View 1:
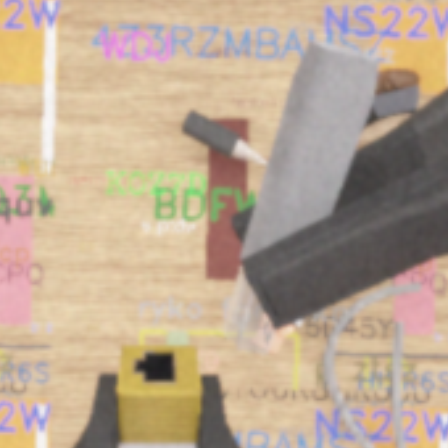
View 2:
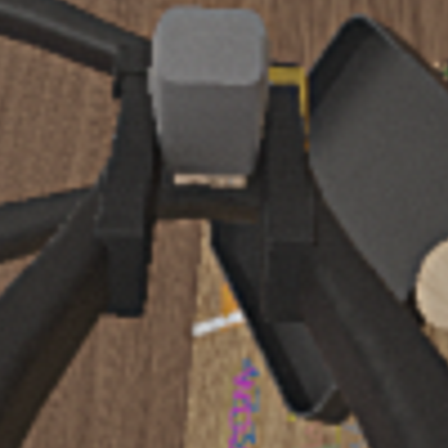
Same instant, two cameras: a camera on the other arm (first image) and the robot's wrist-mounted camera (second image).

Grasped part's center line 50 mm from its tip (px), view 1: [332, 86]
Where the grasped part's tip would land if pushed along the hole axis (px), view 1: [242, 389]
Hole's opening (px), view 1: [159, 366]
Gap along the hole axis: 14.2 mm

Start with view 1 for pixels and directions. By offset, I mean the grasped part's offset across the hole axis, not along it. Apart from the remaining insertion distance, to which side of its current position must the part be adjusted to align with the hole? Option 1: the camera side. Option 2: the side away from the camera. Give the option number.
2
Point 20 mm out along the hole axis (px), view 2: [262, 55]
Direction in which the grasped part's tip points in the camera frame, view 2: [-0.01, 0.33, 0.94]
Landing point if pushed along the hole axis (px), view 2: [209, 198]
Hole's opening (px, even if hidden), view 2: [256, 108]
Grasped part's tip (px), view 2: [210, 166]
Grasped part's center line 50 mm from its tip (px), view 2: [210, 61]
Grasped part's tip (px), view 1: [249, 337]
